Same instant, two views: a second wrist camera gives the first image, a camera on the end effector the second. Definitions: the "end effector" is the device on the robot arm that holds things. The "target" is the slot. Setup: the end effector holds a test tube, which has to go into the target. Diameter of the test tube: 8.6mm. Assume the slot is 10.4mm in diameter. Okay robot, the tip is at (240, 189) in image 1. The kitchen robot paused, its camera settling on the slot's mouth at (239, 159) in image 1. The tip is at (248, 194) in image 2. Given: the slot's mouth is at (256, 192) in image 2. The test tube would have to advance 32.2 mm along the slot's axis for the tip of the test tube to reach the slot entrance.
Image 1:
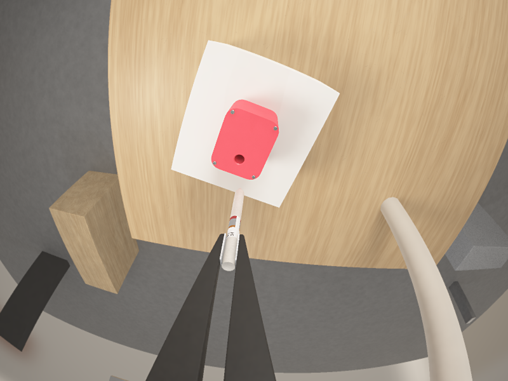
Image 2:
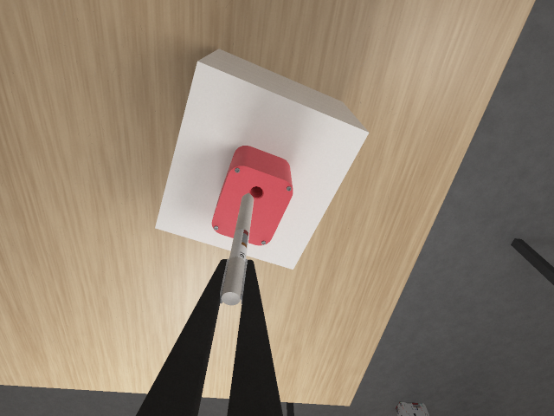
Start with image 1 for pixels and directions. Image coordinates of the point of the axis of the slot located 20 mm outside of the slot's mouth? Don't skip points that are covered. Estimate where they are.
(237, 168)

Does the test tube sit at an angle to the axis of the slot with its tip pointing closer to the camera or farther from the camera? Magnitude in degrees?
Farther, 2°

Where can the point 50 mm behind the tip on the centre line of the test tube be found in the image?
(235, 221)

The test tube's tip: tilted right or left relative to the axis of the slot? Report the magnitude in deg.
Left, 1°

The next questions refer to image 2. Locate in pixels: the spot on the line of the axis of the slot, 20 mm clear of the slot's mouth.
(255, 204)

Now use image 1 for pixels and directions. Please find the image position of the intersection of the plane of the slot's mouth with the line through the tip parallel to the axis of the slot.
(243, 173)

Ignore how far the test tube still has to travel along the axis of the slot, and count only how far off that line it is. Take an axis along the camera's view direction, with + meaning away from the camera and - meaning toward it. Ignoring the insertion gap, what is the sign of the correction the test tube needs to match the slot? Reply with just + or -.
-

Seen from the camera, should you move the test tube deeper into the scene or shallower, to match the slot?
Shallower

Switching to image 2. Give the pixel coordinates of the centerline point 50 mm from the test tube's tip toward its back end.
(241, 237)

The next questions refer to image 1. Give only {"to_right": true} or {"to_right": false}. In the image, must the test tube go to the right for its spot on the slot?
{"to_right": false}

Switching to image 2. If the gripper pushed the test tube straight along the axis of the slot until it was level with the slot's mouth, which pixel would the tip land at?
(251, 175)

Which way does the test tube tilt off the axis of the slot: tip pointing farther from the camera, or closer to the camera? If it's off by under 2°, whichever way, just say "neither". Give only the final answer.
neither
